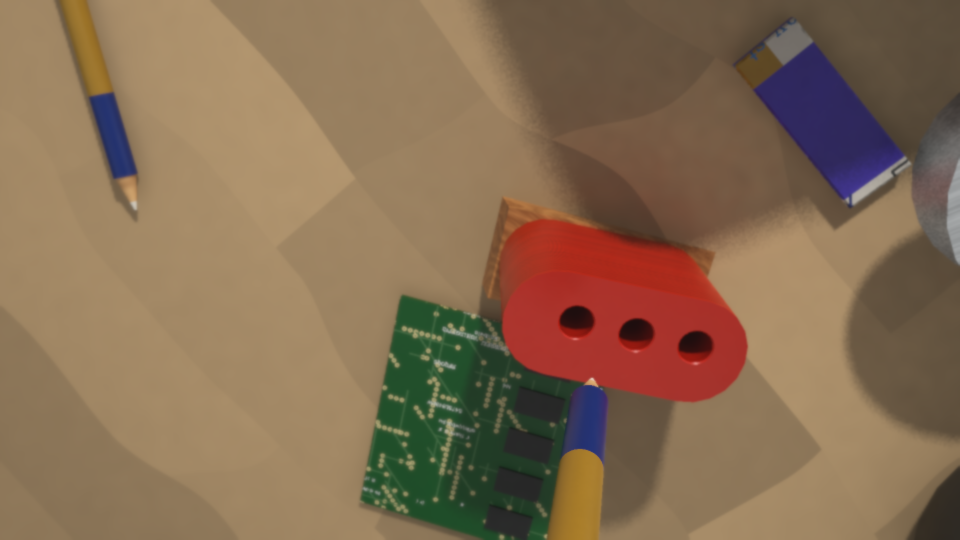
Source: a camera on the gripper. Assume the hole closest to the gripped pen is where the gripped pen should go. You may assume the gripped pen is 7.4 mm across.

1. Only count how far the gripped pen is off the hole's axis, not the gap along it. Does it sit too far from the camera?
Yes.
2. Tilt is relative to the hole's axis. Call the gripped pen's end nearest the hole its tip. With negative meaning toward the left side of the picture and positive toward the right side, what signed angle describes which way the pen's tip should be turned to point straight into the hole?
-9°
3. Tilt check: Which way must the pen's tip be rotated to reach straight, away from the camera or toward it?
The tip must be rotated 4° toward the camera.
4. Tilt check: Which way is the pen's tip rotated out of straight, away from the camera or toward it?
The tip is rotated 4° away from the camera.
